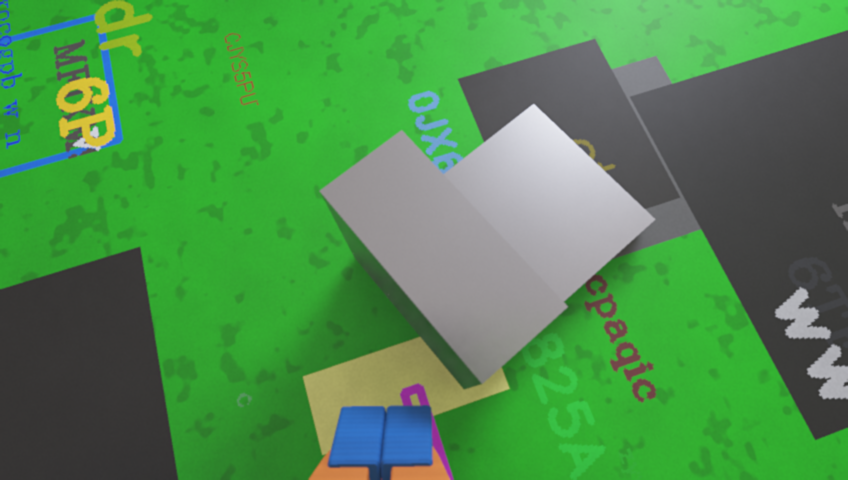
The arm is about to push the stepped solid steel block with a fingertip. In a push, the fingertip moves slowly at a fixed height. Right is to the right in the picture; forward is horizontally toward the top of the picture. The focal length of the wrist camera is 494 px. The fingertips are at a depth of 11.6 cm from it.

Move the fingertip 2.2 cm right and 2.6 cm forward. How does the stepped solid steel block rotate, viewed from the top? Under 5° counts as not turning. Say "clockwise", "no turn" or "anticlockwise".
anticlockwise

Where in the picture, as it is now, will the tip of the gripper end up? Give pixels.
(476, 305)

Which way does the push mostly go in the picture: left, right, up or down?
up

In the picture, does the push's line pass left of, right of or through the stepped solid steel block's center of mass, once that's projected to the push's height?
Right of it

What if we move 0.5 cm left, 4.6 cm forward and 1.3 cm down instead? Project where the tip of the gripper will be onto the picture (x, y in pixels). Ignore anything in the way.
(377, 246)

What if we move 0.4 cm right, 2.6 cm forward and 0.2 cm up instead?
(405, 304)

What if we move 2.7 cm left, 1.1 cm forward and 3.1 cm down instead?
(305, 375)

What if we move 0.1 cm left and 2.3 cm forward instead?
(385, 319)

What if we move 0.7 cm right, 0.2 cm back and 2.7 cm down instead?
(418, 422)

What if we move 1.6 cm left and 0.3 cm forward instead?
(321, 403)
